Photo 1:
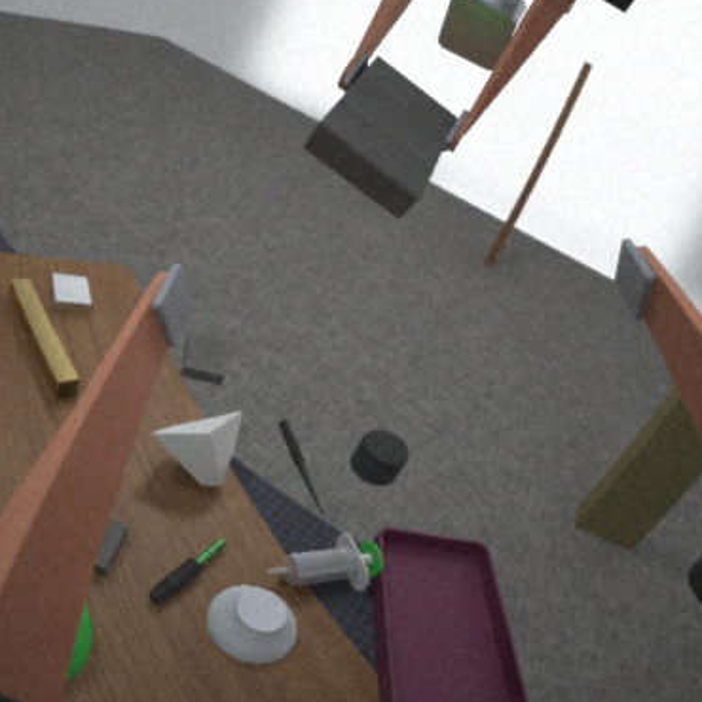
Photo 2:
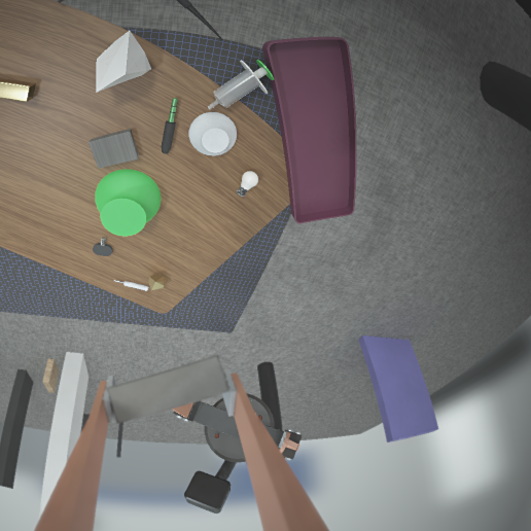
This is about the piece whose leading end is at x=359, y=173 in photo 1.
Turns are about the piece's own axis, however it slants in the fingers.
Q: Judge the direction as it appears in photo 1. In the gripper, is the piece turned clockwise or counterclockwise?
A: clockwise

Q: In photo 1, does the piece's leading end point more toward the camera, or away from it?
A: toward

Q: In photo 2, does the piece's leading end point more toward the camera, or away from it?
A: away
